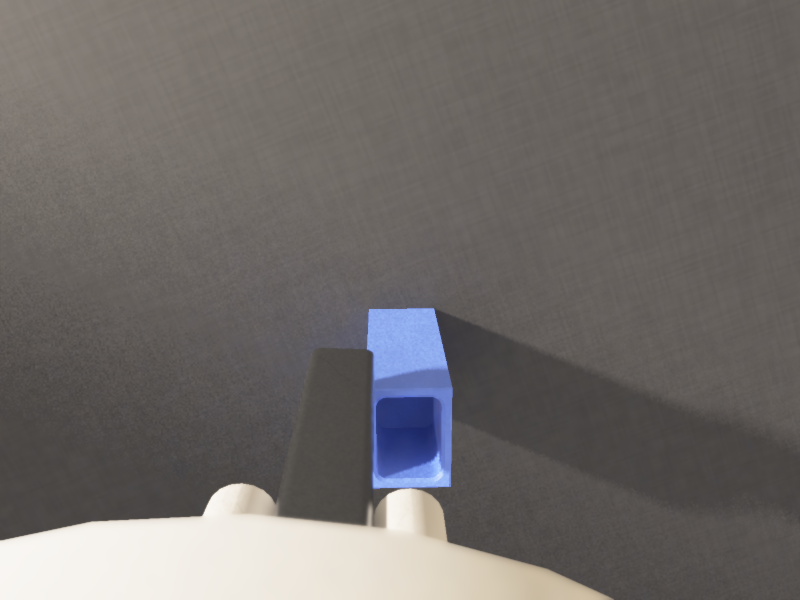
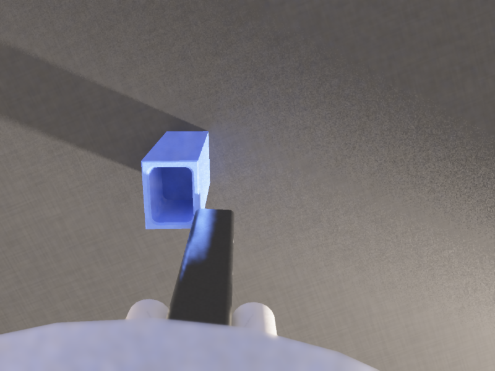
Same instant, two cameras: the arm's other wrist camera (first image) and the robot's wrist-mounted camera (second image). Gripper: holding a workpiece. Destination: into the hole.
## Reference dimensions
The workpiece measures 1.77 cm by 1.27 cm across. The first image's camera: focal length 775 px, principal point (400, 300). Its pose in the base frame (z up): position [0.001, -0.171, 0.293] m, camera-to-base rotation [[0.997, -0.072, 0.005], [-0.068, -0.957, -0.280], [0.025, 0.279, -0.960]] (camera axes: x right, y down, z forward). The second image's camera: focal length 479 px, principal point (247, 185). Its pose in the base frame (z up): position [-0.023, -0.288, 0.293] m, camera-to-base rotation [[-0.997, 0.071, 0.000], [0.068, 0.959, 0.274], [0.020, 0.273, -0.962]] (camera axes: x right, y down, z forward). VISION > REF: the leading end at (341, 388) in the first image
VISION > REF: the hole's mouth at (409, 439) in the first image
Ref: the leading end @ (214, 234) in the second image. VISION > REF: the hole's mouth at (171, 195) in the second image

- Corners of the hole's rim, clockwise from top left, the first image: (375, 399), (442, 398), (441, 479), (376, 480)
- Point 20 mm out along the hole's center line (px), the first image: (412, 488)
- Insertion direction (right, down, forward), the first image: [-0.03, -0.28, 0.96]
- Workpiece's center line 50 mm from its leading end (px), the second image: (203, 315)
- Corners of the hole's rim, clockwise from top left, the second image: (148, 167), (191, 167), (193, 222), (151, 223)
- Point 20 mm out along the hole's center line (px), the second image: (161, 216)
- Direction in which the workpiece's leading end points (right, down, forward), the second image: [-0.02, -0.27, 0.96]
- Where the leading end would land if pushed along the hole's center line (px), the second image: (214, 232)
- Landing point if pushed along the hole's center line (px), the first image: (342, 384)
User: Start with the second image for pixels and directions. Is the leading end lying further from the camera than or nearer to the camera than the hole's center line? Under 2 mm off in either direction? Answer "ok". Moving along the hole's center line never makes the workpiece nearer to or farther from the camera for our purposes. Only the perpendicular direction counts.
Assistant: Further
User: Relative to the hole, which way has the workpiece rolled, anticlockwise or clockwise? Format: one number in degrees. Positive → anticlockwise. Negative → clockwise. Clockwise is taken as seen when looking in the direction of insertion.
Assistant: -3
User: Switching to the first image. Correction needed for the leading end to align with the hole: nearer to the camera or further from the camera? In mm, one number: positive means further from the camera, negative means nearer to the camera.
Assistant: 12.4
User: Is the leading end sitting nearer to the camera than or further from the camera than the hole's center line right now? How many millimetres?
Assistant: Nearer, 12.4 mm
